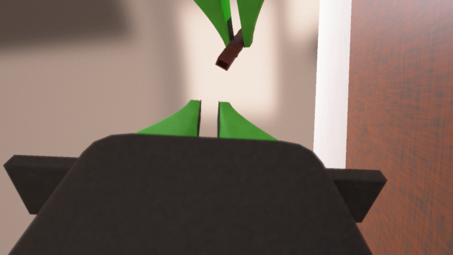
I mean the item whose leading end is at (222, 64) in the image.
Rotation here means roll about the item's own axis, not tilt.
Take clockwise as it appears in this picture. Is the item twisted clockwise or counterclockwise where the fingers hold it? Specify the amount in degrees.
31.9° clockwise
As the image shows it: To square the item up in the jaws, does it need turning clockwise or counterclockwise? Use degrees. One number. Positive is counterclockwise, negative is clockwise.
31.9
